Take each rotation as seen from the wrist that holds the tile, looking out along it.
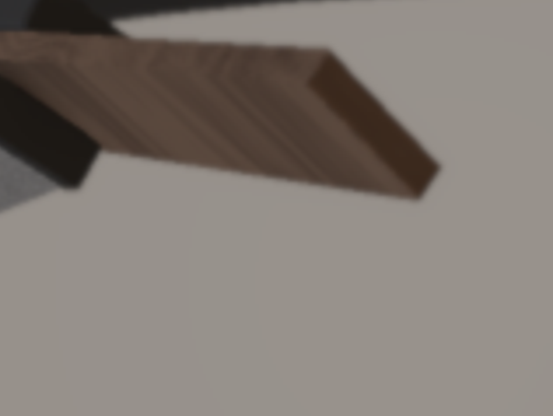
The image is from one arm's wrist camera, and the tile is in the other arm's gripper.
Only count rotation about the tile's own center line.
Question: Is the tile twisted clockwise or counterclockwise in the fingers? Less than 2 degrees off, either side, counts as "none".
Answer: Counterclockwise
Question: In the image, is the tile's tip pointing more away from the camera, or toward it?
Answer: Toward
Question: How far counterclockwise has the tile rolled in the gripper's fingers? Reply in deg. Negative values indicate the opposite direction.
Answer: 7
